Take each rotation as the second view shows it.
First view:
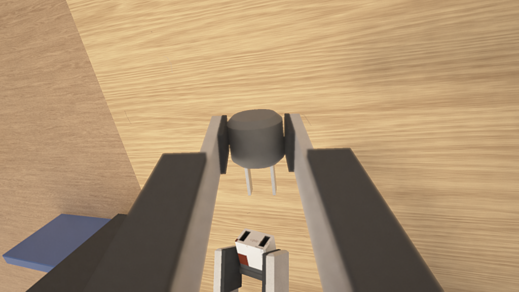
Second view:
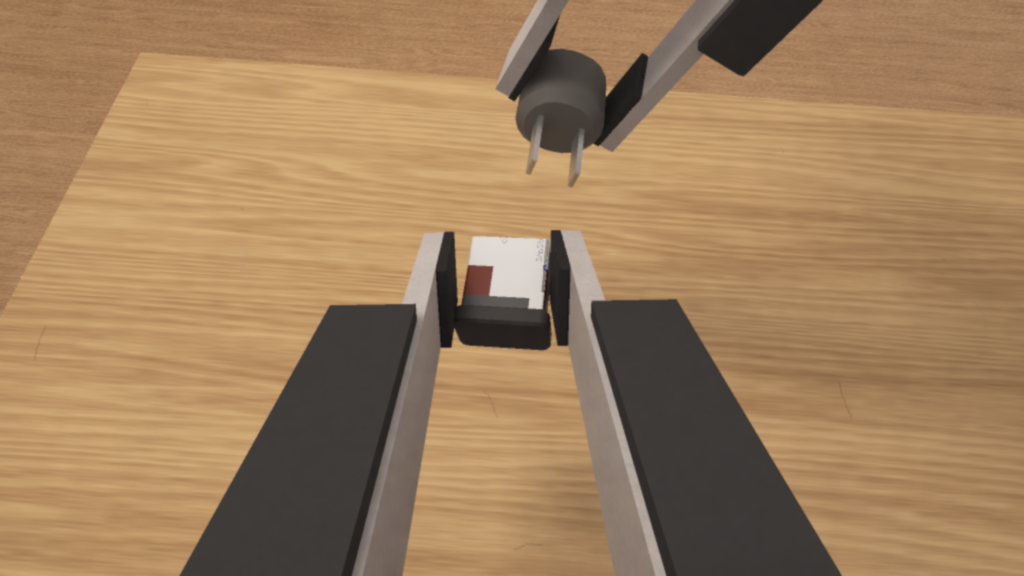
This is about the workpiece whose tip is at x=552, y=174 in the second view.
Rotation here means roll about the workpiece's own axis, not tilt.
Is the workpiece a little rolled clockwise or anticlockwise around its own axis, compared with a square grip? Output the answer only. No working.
anticlockwise
